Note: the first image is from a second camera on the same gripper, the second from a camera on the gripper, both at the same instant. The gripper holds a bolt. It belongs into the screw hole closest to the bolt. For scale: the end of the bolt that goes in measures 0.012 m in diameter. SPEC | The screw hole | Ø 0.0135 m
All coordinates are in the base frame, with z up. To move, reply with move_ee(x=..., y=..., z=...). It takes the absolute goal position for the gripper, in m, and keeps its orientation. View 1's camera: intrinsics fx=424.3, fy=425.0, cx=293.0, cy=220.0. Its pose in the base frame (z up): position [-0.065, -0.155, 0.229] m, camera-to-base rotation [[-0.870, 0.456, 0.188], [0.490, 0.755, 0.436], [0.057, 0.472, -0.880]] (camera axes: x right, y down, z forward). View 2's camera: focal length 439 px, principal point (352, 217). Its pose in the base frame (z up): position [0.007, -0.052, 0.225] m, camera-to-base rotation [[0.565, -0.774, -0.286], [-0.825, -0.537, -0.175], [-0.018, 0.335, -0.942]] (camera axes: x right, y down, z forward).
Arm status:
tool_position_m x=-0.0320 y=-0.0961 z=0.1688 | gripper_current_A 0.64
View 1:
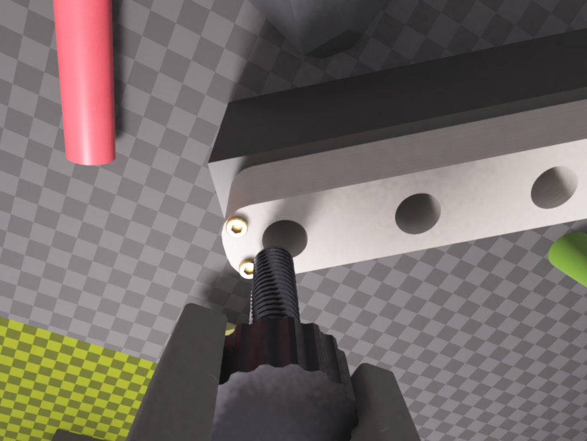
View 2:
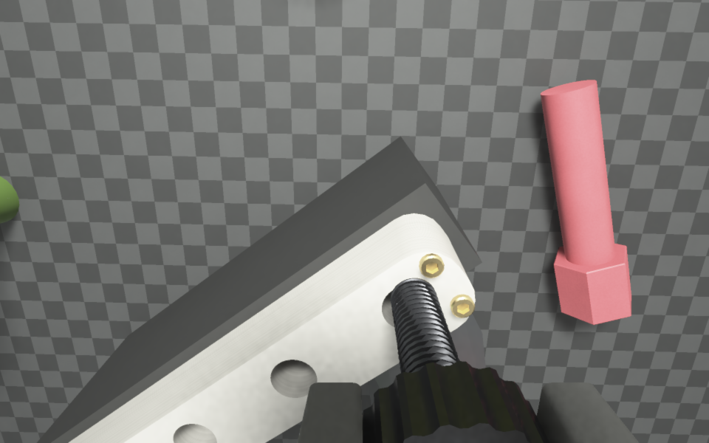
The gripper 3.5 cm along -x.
move_ee(x=-0.0670, y=-0.0961, z=0.1688)
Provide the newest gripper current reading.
0.64 A
